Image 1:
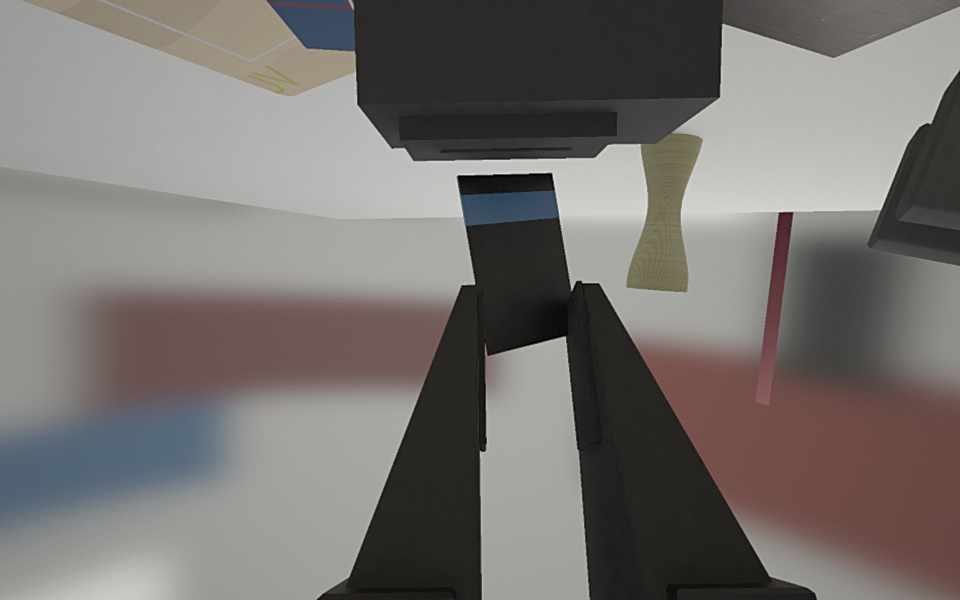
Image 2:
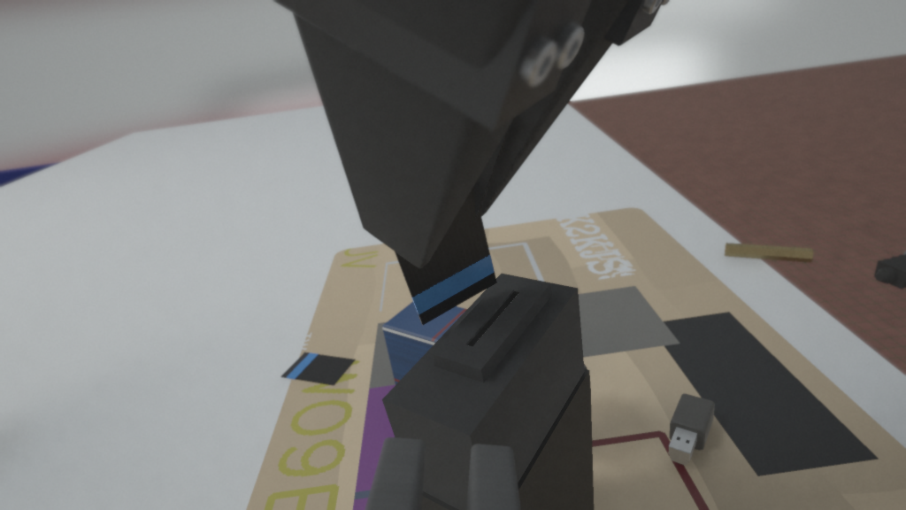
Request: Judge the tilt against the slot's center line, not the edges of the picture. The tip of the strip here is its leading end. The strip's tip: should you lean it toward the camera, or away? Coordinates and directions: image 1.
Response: toward
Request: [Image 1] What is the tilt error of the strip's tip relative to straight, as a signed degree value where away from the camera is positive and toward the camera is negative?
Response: +3°
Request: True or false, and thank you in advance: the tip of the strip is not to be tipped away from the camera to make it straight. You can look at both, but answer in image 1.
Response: True
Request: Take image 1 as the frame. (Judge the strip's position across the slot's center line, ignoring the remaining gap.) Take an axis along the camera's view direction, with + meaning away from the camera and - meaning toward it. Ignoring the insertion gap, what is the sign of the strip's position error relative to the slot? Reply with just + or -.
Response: +
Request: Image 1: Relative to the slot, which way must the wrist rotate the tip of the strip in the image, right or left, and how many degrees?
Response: Right, 9 degrees
